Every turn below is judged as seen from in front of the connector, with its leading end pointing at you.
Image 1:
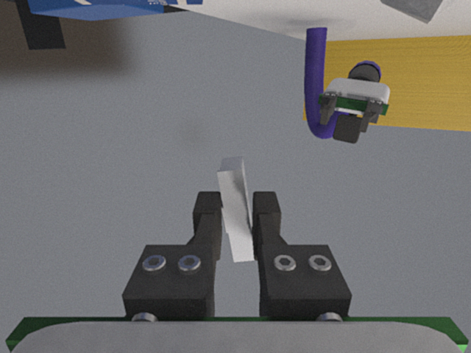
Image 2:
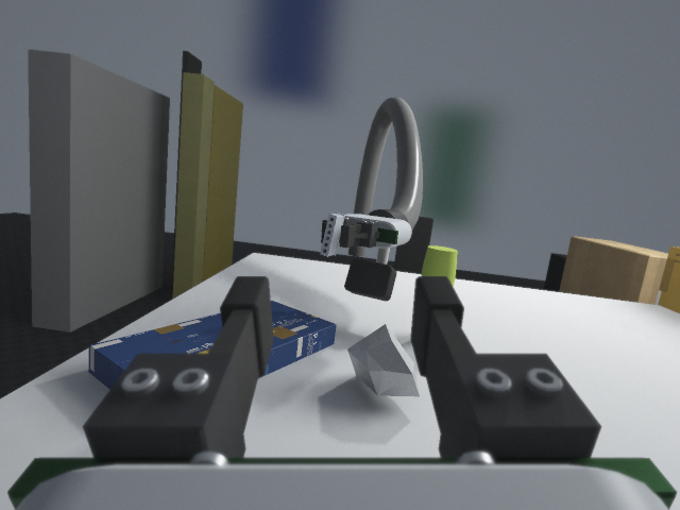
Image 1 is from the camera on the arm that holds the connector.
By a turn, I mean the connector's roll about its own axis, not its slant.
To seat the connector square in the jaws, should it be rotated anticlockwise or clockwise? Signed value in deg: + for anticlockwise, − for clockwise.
8
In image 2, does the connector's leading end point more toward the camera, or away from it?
toward
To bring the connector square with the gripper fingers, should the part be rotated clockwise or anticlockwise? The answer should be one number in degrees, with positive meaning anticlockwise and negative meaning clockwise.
8
